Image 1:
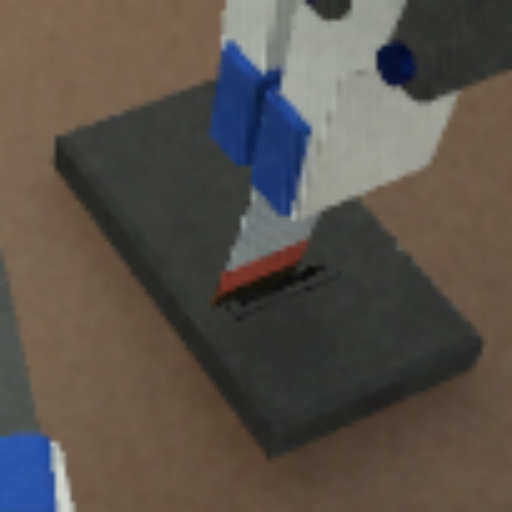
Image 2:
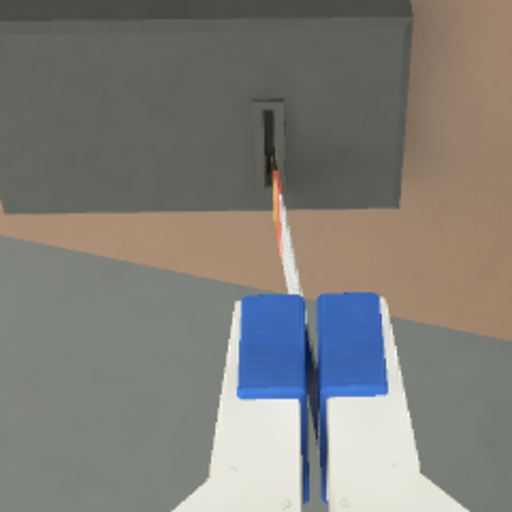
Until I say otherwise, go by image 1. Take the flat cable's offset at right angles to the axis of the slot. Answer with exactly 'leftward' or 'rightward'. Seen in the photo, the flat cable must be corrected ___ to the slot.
rightward
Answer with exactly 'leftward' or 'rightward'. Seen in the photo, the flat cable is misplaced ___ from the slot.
leftward
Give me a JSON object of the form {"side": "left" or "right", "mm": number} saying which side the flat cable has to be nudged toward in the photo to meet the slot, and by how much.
{"side": "right", "mm": 4.1}
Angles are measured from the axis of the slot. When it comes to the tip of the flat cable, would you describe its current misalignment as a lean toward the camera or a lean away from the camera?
Away
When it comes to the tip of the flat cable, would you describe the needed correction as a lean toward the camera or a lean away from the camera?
Toward
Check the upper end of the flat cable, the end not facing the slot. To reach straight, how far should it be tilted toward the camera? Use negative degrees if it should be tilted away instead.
-5°
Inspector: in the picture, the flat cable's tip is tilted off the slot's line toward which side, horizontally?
Left
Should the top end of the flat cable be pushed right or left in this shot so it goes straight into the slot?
Left.
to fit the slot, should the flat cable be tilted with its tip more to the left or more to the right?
right
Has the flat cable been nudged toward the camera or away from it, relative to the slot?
Toward it
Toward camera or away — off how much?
4.8 mm toward the camera.
